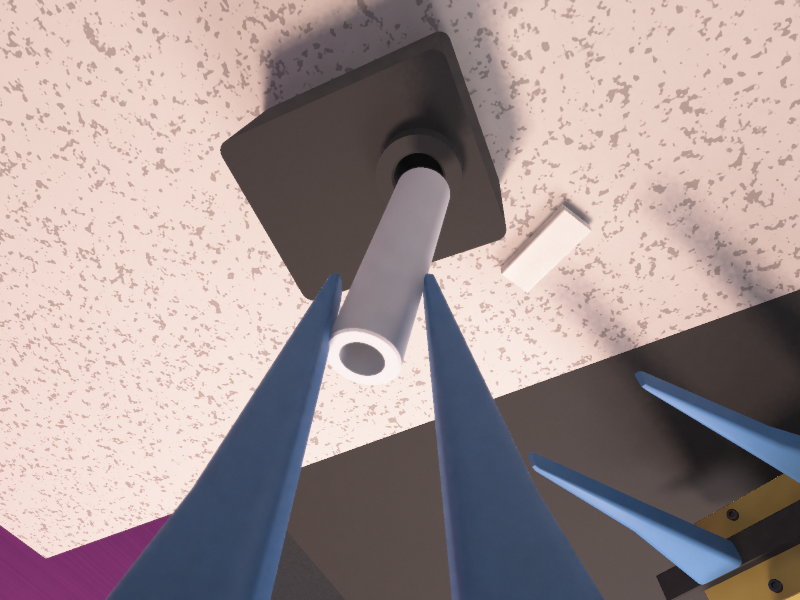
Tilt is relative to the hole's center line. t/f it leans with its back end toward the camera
false
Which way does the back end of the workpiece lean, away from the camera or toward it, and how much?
Away from the camera, 9 degrees.
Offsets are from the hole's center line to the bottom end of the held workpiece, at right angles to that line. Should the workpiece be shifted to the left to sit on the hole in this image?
Yes
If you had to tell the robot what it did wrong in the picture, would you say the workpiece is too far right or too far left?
I'd say it's too far right.
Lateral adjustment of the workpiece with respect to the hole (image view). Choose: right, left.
Left
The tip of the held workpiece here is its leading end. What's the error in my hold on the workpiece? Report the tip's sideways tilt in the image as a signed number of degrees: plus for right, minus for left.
5°
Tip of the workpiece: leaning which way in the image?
Right
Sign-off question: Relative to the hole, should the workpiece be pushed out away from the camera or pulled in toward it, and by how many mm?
Out away from the camera, 3 mm
